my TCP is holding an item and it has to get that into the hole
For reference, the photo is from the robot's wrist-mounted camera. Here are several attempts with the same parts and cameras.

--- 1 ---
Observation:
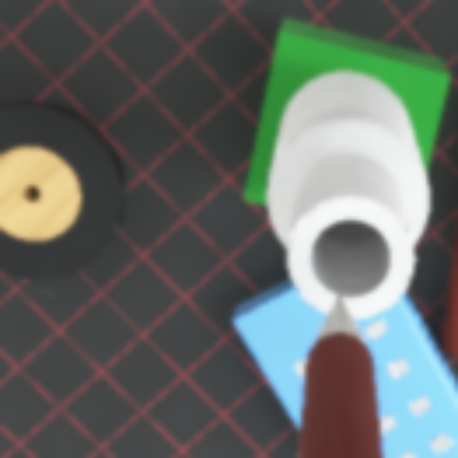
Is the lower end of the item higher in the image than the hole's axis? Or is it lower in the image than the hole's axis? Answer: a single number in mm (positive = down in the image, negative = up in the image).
4.5

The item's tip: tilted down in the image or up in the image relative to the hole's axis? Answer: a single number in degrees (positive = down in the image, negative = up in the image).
3
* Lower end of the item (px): [339, 301]
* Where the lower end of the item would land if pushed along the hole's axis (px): [339, 286]

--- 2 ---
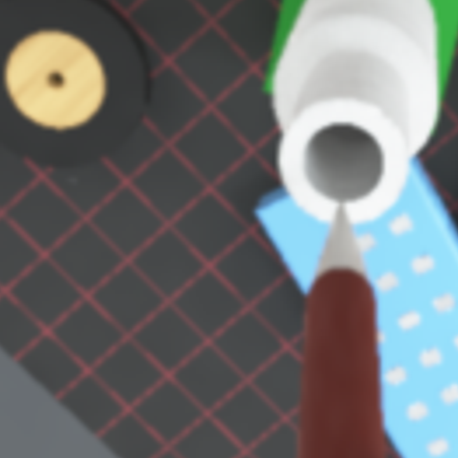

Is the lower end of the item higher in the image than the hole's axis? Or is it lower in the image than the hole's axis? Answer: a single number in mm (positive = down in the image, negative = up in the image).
4.3

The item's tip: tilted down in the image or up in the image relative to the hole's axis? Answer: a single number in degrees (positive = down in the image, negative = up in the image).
0
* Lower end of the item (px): [341, 208]
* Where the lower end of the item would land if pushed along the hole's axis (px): [344, 189]

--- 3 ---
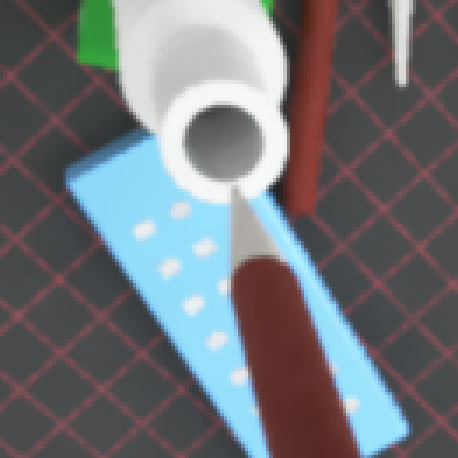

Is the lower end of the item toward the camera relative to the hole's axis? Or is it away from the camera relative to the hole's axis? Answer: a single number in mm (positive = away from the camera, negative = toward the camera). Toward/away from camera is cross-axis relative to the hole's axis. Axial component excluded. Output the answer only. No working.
1.7

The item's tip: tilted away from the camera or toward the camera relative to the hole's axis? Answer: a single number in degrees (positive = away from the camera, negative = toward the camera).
0
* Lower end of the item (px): [234, 189]
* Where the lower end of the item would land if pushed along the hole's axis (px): [224, 153]

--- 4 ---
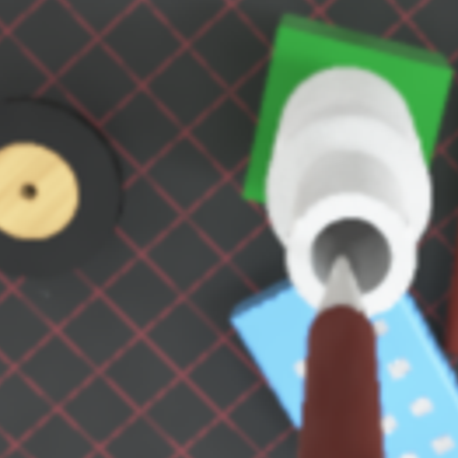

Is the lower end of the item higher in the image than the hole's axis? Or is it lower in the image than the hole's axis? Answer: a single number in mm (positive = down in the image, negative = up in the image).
-0.5

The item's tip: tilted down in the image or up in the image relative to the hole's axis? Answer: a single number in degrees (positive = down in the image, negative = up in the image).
0
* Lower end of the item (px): [341, 261]
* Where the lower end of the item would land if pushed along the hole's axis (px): [341, 254]

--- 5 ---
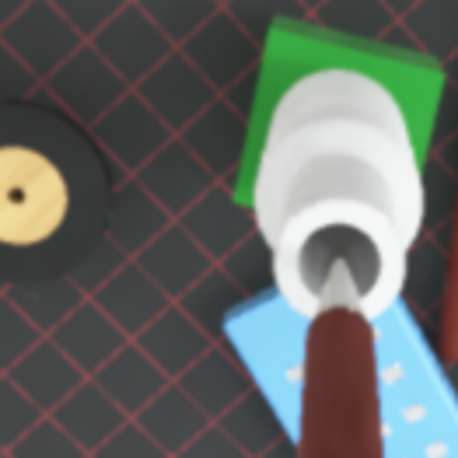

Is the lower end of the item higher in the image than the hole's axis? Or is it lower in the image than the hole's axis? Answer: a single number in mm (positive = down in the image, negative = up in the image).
0.0

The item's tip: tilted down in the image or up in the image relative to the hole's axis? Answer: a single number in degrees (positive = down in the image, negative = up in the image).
0
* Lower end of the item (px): [339, 264]
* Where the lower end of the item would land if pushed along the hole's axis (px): [339, 264]

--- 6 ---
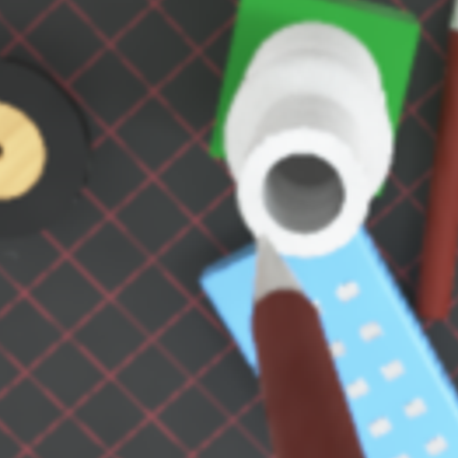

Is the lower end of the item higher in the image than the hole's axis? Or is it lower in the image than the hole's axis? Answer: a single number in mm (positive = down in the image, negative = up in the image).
5.6

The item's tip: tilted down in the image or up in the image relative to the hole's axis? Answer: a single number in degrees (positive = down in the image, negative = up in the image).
-2
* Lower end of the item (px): [263, 238]
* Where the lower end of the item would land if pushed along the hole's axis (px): [265, 229]

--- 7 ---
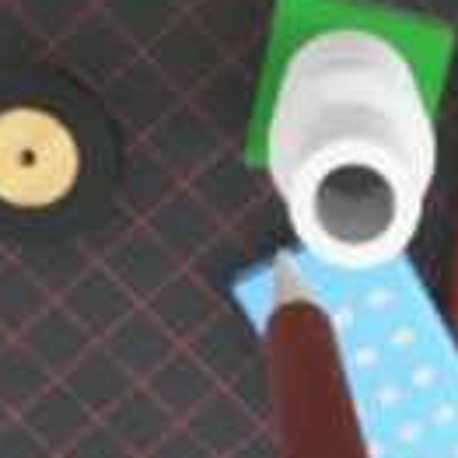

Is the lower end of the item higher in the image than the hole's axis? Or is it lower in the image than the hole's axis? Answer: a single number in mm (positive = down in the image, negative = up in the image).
6.7

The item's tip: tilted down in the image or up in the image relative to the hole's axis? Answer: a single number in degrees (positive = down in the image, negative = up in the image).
-1
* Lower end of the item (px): [282, 255]
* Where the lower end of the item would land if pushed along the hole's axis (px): [283, 248]

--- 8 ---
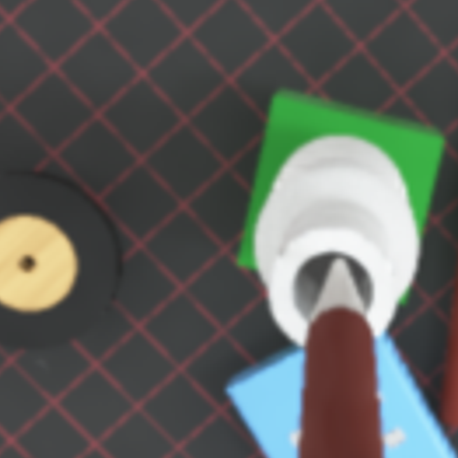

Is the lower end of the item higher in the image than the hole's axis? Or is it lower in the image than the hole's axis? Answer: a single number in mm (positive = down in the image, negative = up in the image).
-5.2

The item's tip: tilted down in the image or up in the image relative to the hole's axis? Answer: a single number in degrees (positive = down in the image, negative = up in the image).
-5
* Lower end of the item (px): [339, 264]
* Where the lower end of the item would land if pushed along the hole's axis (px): [339, 259]
